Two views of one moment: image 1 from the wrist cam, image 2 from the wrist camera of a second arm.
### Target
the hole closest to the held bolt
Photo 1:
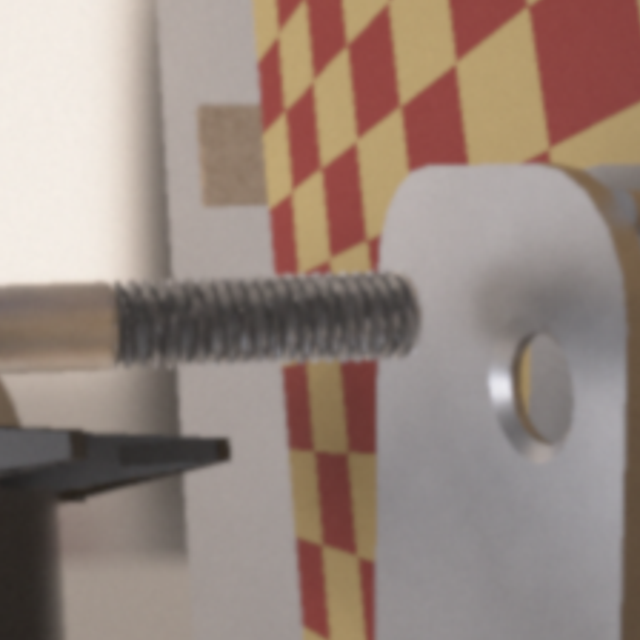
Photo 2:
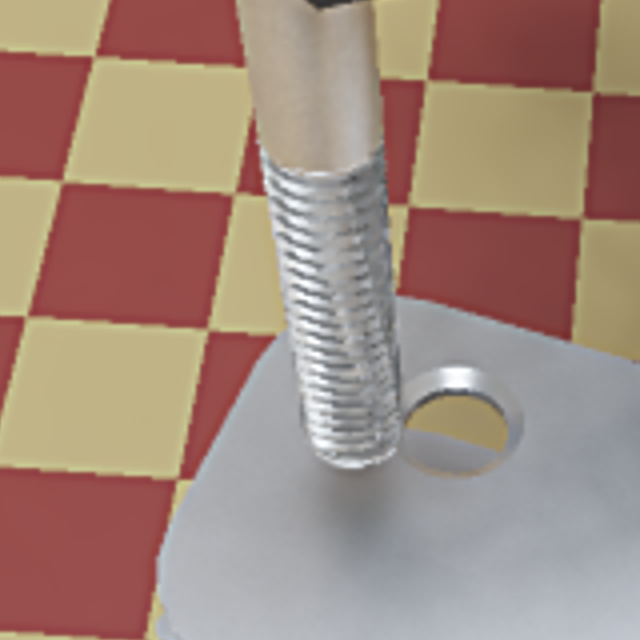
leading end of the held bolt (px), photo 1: x=402, y=314
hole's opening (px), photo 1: x=528, y=388
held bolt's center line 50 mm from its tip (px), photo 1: x=29, y=327
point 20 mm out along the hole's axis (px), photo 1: x=365, y=391
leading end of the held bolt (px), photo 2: x=354, y=430
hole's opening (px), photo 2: x=455, y=422
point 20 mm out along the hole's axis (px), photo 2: x=447, y=302
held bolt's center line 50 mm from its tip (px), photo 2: x=308, y=27
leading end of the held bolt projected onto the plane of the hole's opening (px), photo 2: x=362, y=484
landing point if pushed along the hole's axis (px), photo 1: x=474, y=313
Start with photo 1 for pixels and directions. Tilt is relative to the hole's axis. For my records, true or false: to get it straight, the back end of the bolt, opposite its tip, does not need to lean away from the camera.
False
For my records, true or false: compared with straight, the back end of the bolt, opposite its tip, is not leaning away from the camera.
True
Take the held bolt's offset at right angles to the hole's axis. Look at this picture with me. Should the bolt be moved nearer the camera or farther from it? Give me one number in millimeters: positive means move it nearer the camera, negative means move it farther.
+11.2 mm
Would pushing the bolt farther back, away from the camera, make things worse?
Yes
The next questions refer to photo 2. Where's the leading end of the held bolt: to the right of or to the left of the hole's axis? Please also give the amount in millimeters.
left, 12.3 mm
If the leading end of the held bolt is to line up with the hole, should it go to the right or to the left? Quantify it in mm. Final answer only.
right, 12.3 mm
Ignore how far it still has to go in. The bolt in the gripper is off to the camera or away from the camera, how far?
To the camera, 8.2 mm.
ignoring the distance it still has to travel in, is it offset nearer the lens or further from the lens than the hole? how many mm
nearer the lens, 8.2 mm
